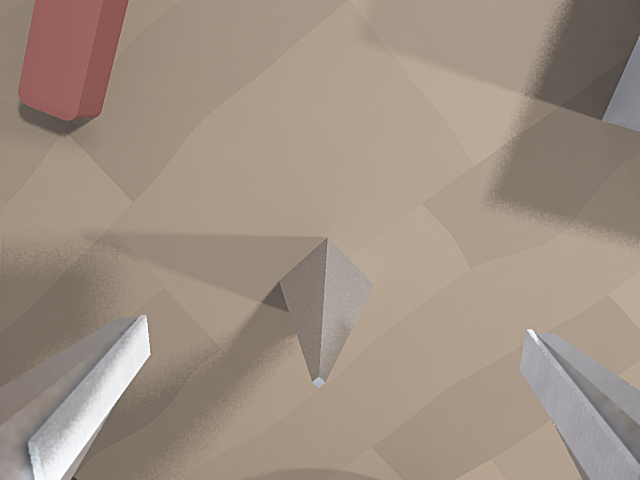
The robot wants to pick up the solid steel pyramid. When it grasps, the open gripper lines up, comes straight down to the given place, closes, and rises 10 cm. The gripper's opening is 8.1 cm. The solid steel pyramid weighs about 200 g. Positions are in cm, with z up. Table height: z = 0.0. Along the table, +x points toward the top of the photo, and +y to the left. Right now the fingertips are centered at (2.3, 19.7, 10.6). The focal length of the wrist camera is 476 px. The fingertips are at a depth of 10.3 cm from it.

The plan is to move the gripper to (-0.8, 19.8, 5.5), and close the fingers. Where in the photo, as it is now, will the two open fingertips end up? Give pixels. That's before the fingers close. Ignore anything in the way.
(211, 345) and (450, 354)

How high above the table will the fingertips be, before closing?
5.5 cm

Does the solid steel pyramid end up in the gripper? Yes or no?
Yes
